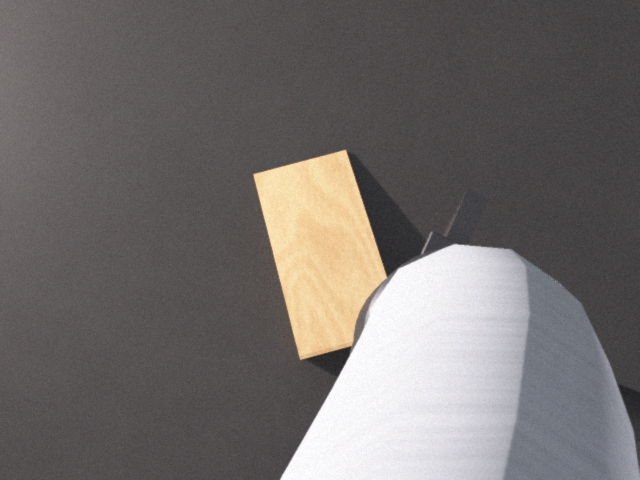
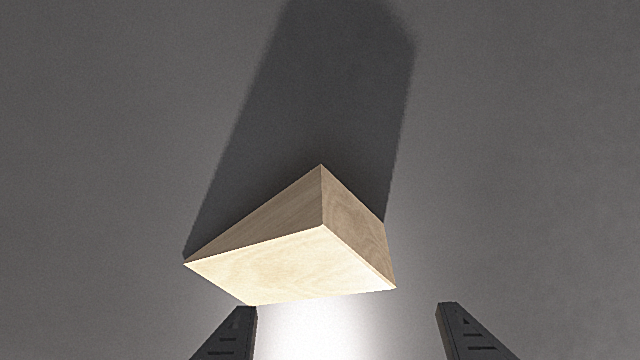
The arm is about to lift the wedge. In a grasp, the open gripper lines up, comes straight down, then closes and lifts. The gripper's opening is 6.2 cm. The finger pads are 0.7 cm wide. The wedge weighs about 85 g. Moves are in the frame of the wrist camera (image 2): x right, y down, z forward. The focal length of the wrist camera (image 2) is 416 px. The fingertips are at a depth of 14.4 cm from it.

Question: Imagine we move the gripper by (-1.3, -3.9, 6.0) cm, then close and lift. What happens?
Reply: It slips out as the fingers close.

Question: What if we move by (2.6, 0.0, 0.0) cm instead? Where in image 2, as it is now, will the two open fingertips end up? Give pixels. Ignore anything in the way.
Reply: (333, 311) and (512, 308)

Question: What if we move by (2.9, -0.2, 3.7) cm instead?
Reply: (336, 279) and (478, 276)

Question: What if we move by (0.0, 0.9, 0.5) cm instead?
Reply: (259, 331) and (432, 328)

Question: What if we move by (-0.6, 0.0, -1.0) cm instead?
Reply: (232, 320) and (424, 317)
